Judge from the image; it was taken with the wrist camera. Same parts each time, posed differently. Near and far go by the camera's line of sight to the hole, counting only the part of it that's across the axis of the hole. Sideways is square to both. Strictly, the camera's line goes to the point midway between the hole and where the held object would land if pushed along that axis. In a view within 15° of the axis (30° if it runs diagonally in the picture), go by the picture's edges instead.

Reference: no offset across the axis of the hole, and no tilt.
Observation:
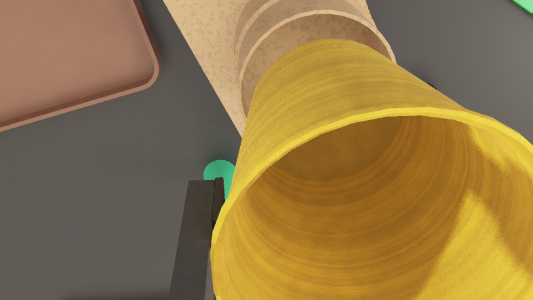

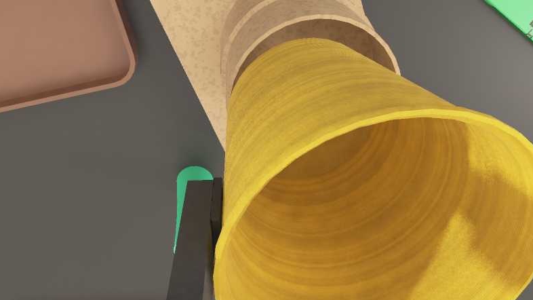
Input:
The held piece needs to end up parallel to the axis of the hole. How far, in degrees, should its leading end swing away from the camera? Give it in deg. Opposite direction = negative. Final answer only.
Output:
+2.1
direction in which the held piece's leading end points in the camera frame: [-0.12, -0.53, 0.84]

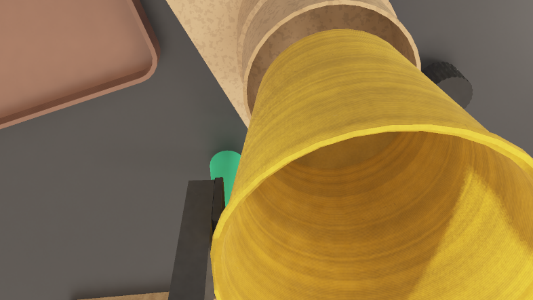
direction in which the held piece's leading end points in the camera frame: [0.03, -0.58, 0.81]

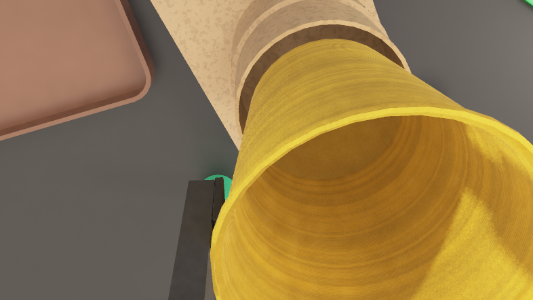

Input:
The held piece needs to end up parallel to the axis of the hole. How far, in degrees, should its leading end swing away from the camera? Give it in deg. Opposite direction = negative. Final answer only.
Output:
0.0
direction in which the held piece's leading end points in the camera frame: [0.00, -0.52, 0.85]
